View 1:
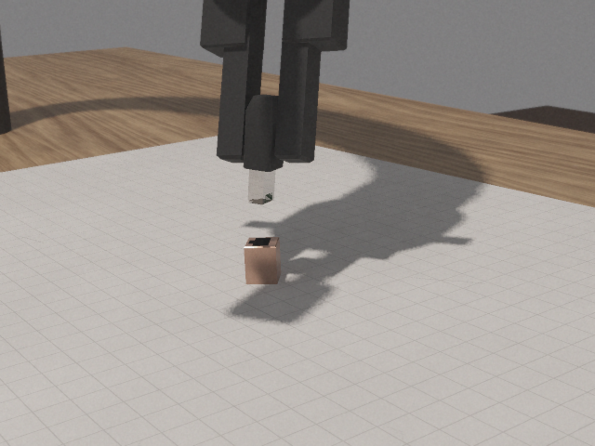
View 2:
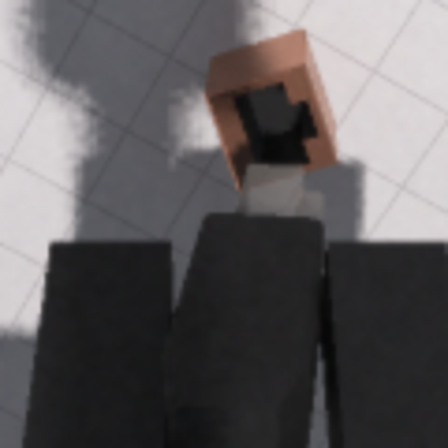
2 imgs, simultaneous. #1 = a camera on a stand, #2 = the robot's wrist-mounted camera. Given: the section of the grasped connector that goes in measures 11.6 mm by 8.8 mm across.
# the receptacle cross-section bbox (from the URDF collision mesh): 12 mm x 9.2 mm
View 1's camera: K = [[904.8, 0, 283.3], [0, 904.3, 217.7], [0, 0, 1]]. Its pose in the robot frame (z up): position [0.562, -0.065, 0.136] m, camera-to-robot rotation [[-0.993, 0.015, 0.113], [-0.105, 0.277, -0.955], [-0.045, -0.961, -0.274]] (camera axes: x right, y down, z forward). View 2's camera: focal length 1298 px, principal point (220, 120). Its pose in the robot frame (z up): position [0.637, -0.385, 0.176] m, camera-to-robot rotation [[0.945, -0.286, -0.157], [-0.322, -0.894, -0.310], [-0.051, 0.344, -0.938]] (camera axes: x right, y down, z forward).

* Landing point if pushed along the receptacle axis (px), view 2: (277, 154)
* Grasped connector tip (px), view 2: (276, 208)
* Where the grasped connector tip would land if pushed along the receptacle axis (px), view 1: (263, 239)
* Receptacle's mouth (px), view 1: (261, 241)
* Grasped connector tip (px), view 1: (261, 201)
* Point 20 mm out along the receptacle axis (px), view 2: (269, 190)
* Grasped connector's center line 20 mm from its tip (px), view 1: (263, 156)
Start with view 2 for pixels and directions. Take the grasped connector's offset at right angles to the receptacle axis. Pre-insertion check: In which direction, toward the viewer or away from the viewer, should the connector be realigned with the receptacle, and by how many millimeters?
Toward the viewer, 3.4 mm
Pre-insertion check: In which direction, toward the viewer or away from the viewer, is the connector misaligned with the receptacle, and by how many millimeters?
Away from the viewer, 3.4 mm
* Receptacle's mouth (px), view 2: (271, 130)
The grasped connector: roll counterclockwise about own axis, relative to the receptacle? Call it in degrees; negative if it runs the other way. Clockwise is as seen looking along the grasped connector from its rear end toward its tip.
-19
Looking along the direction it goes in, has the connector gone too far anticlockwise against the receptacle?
No
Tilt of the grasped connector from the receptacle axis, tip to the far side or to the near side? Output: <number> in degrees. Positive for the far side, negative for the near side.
-4
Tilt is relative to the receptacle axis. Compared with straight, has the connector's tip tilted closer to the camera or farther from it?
Closer to the camera.
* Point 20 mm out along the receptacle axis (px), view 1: (259, 197)
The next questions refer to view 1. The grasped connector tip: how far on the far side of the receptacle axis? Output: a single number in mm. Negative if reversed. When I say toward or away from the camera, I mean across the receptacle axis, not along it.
3.4
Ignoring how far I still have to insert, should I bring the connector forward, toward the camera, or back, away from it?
I should bring it forward.
